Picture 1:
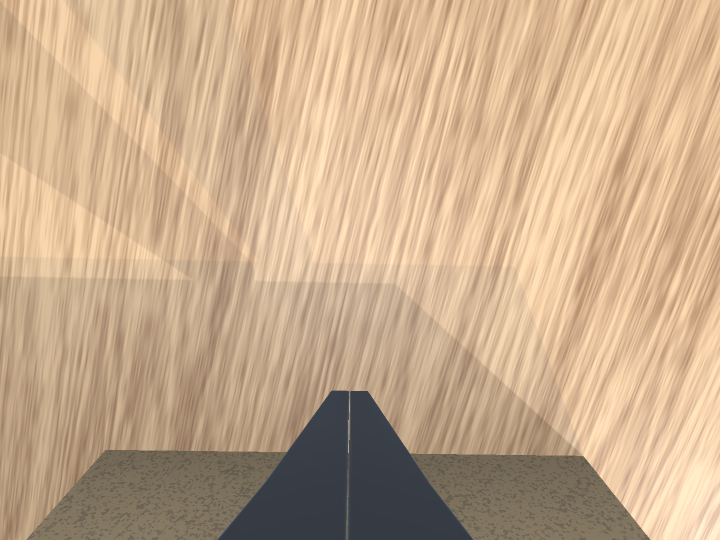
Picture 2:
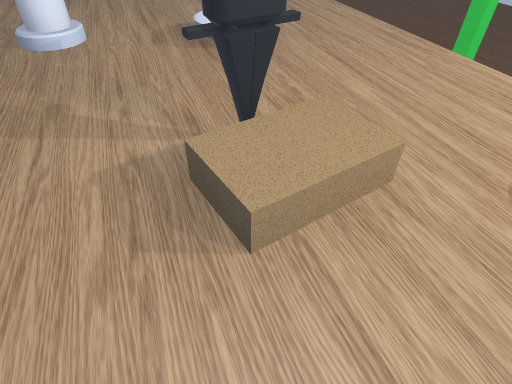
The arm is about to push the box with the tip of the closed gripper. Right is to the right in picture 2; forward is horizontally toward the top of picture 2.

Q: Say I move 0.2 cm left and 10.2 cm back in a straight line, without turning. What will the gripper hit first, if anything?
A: The box
